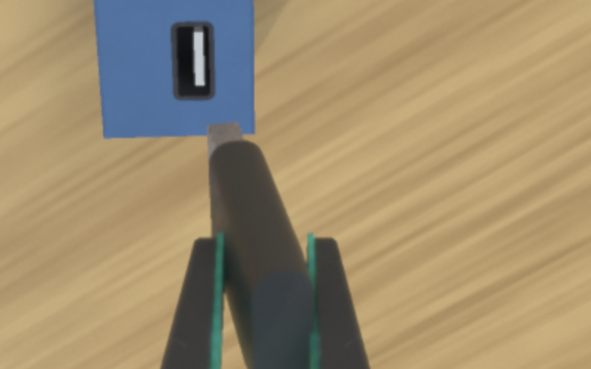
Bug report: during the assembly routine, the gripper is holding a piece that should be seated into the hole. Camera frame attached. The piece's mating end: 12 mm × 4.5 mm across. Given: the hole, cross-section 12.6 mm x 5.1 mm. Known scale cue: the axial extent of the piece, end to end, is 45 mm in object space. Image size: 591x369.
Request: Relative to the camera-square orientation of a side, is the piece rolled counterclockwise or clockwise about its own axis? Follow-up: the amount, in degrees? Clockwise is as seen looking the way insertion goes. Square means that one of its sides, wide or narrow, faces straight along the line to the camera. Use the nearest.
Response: 15° clockwise

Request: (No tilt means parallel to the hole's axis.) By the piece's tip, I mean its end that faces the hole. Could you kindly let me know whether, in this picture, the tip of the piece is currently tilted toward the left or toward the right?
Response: The tip is tilted toward the left.

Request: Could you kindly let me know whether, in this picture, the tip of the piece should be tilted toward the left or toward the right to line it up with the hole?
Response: The tip should be tilted toward the right.

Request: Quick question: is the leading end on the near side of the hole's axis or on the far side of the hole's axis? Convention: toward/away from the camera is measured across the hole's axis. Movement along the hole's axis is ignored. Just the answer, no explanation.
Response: far side

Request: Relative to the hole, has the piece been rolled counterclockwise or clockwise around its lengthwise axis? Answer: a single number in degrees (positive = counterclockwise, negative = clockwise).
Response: 0

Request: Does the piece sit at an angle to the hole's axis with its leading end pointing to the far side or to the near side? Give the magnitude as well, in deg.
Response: 7° to the far side
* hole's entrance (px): [193, 61]
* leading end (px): [223, 160]
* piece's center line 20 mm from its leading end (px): [246, 229]
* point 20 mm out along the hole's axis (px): [193, 131]
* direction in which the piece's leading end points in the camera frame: [-0.18, -0.36, 0.91]
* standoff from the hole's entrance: 21 mm
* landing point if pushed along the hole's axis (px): [220, 84]
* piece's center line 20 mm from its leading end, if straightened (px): [226, 246]
